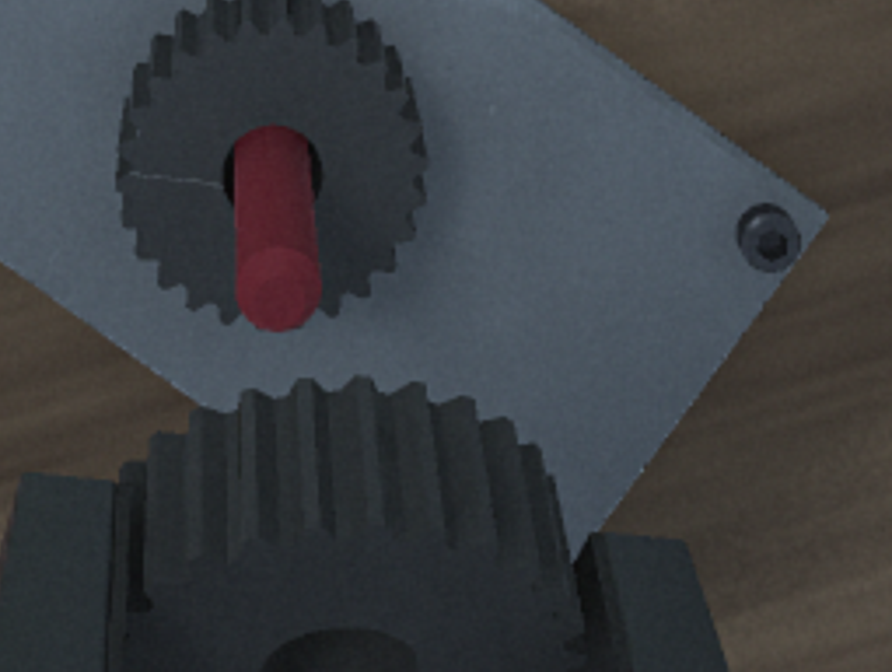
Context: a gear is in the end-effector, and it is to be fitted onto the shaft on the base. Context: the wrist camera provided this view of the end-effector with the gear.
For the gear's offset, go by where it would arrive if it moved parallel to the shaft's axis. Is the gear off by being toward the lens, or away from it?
Toward the lens, 3 mm.

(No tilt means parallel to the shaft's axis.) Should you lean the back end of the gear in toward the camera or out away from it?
toward

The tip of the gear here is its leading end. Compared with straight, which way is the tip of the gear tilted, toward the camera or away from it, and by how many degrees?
Toward the camera, 21°

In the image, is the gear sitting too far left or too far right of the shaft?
Right
